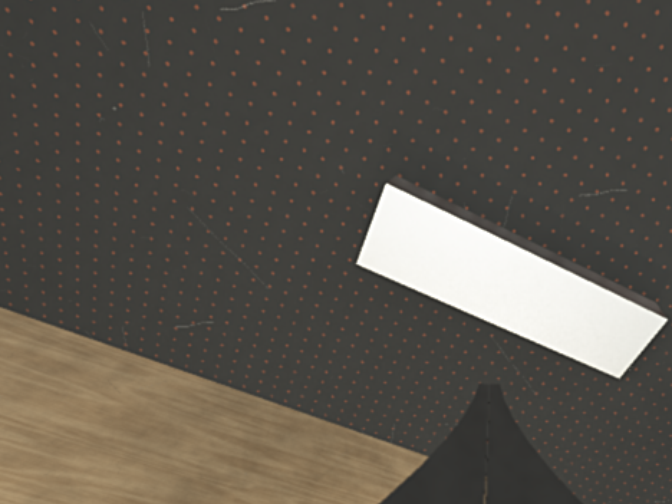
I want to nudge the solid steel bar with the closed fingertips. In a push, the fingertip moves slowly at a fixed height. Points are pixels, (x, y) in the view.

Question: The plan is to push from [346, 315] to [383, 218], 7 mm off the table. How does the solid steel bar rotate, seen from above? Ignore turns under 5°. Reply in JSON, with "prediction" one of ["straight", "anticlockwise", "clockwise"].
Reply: {"prediction": "clockwise"}
